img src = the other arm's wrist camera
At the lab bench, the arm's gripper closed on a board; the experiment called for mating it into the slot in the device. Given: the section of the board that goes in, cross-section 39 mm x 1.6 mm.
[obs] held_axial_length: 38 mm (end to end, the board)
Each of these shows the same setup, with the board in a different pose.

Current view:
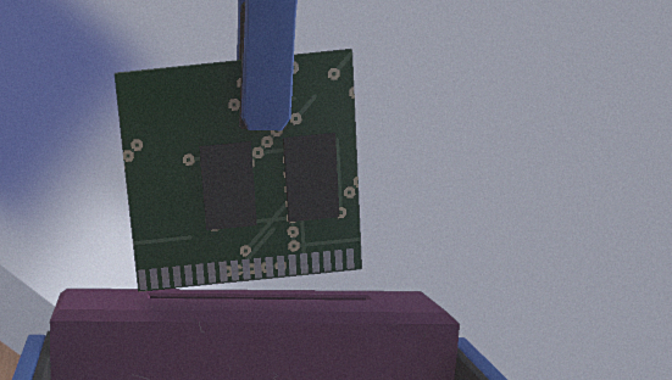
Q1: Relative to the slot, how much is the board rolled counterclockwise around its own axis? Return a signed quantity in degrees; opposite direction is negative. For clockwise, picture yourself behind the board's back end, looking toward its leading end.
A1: 0.0
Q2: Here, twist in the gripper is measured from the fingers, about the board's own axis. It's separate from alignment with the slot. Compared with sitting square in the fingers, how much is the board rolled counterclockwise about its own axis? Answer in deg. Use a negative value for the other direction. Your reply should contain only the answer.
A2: 0.0
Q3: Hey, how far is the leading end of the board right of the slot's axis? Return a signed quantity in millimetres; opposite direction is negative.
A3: -1.9
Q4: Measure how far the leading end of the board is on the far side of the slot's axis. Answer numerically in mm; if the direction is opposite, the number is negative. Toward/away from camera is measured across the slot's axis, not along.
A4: -3.7
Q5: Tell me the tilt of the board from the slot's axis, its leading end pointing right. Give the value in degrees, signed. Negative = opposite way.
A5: 6.6
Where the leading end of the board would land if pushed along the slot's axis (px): (248, 302)

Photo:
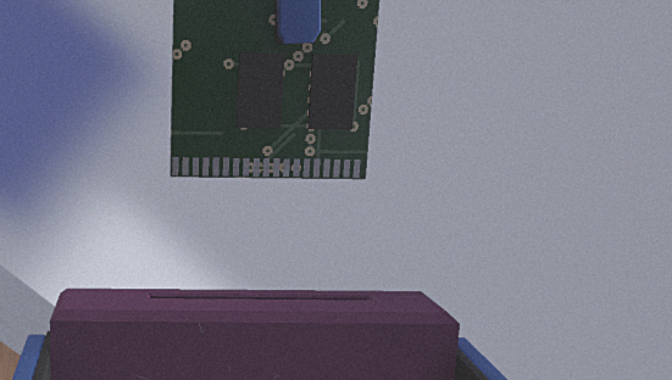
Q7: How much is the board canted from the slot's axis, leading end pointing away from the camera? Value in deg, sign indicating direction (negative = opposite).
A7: 0.0
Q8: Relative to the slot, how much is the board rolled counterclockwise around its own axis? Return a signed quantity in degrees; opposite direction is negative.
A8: 0.2
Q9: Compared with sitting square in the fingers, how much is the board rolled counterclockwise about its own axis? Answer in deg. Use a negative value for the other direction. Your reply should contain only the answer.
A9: 0.0
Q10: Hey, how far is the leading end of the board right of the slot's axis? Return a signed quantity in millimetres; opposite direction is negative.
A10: 0.5
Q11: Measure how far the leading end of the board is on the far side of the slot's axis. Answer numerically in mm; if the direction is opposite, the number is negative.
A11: 17.3
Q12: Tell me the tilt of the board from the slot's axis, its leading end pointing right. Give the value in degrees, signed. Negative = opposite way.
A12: 0.0
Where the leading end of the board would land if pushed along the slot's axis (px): (263, 269)

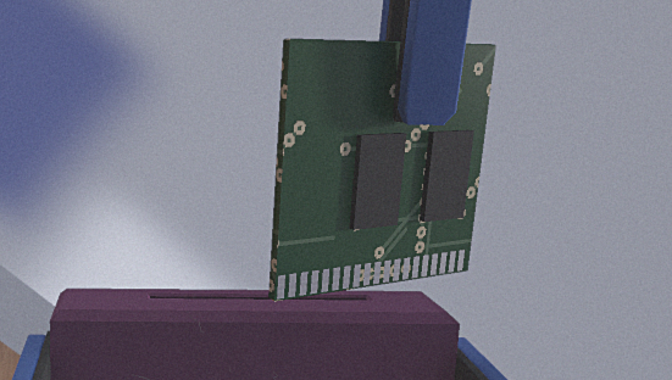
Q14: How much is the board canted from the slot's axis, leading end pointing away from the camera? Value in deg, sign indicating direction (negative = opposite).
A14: 1.5
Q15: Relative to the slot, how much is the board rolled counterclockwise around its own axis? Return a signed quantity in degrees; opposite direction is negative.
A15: 23.1
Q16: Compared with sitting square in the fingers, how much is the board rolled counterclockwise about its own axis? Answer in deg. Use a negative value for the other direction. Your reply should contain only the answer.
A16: 23.1
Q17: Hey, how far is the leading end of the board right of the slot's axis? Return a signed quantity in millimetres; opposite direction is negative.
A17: 18.8
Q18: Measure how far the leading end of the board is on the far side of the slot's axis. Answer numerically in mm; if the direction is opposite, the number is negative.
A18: -8.9
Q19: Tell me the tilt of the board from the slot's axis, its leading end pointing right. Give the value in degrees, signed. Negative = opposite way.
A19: -0.4
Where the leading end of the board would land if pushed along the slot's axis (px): (371, 324)

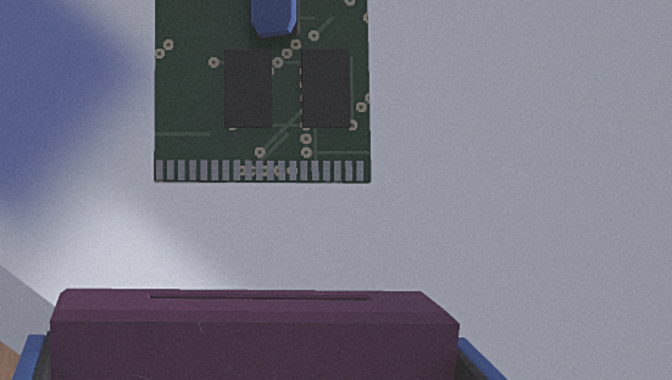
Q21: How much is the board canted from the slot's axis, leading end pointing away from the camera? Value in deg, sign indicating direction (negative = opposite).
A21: -16.0
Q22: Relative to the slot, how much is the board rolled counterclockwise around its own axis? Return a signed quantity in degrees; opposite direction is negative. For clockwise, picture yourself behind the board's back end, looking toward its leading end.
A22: -2.6
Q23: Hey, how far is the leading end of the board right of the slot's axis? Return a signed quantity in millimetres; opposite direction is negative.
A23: -0.6
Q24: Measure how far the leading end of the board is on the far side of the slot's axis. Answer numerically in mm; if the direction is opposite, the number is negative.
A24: 4.4
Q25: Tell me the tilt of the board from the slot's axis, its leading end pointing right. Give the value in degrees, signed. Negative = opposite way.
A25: 3.0
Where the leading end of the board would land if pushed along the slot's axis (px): (256, 288)

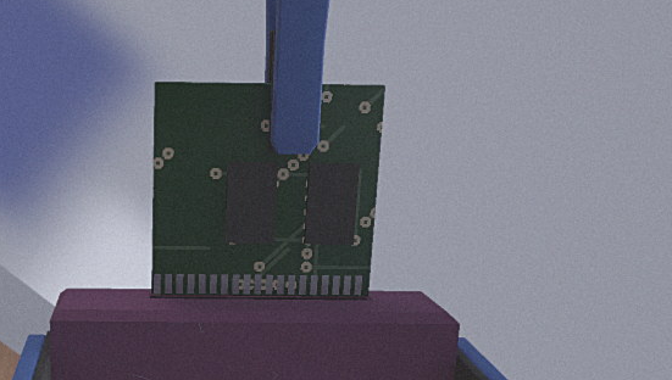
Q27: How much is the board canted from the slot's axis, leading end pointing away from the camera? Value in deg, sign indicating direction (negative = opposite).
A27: 0.0
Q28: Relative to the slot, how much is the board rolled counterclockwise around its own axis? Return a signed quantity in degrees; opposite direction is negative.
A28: 0.0
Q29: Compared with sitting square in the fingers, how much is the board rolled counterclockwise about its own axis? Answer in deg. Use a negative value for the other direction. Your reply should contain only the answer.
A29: 0.0
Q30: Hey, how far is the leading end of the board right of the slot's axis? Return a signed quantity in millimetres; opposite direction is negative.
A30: 0.0
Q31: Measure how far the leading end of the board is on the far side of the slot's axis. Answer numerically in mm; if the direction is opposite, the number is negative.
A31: 0.0
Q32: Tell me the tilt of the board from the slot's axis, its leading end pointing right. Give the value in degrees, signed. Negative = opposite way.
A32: 0.0
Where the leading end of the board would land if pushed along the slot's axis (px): (259, 296)

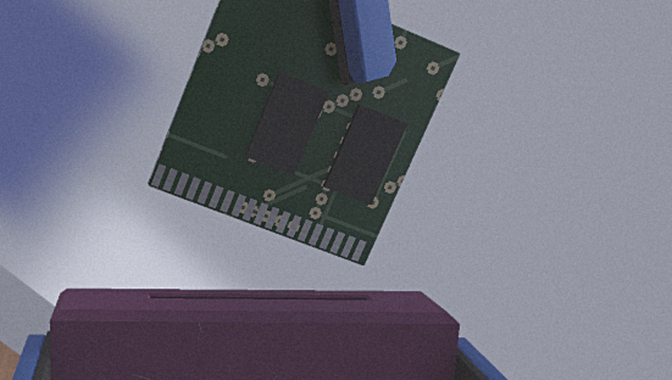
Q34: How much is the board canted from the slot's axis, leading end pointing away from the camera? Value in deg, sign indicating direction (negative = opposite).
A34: -5.0
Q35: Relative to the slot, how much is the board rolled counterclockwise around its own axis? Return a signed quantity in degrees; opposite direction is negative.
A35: 3.0
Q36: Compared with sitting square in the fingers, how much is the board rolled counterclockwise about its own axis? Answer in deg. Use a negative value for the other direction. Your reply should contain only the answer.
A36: -23.3
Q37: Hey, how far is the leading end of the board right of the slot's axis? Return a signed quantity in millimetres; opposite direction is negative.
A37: -0.9
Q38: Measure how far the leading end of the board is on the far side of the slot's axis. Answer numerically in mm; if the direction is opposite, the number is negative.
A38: -7.8
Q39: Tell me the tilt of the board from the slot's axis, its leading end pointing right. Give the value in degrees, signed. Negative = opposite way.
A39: -19.8
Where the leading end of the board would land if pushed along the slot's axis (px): (253, 311)

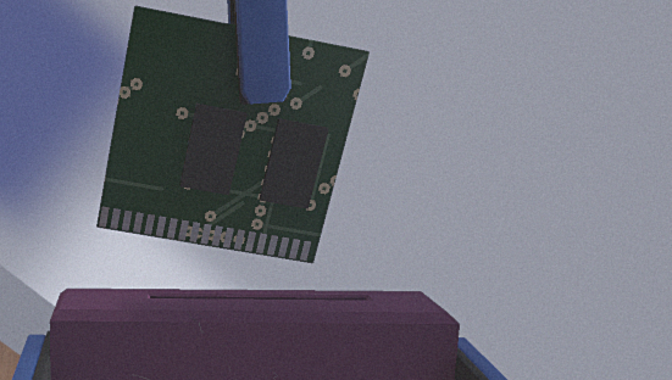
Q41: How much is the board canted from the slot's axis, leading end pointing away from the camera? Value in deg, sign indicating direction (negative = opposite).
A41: 2.9
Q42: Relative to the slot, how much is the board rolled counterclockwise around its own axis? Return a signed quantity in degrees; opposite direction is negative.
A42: 1.4
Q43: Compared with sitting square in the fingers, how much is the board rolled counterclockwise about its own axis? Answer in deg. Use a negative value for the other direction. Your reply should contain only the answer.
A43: 1.5
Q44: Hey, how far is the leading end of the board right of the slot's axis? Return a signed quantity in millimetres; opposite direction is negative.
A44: -9.9
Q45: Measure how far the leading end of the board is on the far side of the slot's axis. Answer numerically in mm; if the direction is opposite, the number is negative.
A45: -2.0
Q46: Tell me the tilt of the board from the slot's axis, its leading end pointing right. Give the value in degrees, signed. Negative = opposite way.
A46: -10.2
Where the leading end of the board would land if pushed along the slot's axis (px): (204, 297)

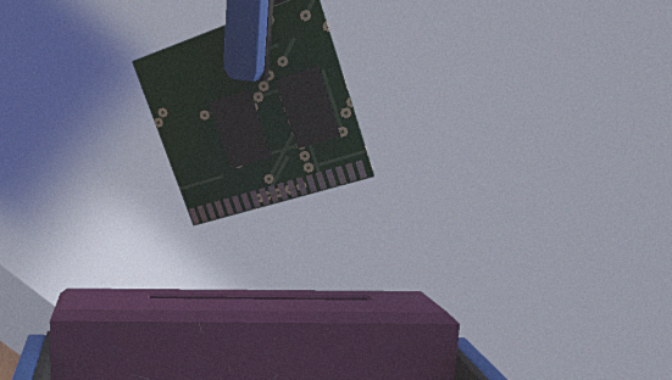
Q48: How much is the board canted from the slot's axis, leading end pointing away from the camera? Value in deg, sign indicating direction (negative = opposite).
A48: 4.6
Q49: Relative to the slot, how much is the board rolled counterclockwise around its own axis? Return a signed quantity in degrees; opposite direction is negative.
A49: -19.8
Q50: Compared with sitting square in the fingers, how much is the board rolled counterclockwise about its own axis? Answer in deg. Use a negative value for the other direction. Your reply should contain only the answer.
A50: 21.5
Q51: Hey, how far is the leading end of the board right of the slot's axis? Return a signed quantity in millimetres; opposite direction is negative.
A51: 3.0
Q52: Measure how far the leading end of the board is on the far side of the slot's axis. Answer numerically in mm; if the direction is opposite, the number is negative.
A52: 22.2
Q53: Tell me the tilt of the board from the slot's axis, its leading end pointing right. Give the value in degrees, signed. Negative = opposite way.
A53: 20.9
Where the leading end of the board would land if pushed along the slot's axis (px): (276, 264)
